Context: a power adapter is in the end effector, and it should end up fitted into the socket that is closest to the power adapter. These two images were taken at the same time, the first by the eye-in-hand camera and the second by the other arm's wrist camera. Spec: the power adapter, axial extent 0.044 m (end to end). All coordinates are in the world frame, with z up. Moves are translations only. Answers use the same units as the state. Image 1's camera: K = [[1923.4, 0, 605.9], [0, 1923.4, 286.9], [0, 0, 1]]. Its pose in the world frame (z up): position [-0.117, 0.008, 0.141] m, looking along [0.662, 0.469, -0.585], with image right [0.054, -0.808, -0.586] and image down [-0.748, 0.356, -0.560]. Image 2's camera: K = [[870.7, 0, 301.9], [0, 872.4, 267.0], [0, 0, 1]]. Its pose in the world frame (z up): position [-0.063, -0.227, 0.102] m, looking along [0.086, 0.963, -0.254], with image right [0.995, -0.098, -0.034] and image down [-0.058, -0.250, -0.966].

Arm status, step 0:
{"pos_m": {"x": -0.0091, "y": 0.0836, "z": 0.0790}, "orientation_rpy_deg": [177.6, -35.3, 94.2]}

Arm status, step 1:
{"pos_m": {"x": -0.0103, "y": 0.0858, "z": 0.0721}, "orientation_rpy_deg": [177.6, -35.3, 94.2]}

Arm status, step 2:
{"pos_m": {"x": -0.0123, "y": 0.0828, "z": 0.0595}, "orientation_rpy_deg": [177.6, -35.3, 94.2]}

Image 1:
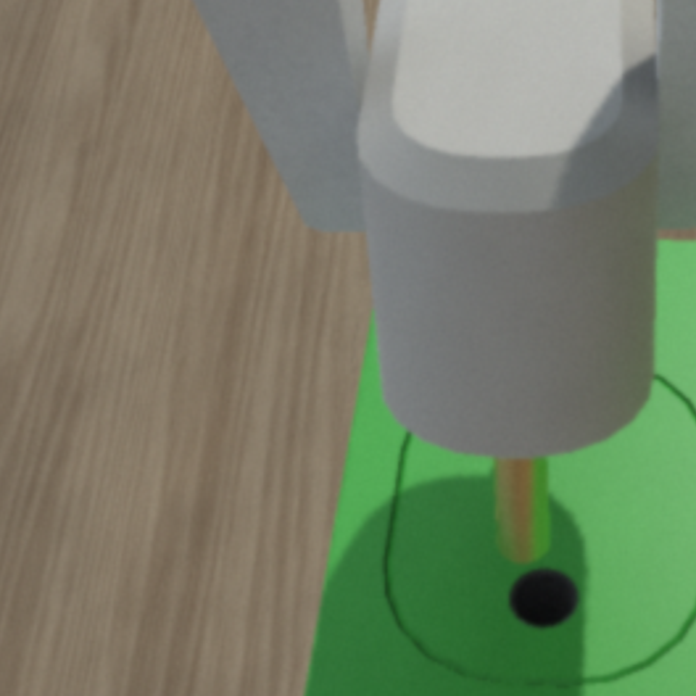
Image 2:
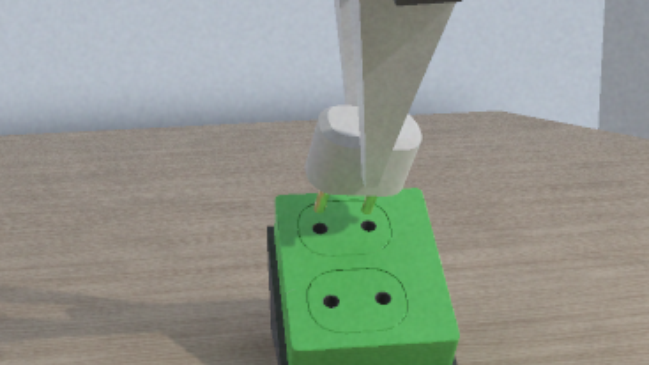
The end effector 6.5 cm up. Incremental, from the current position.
{"x": 0.0000, "y": 0.0000, "z": 0.0650}

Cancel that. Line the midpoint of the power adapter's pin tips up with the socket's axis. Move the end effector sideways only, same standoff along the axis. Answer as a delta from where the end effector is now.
{"x": 0.0009, "y": -0.0015, "z": -0.0011}
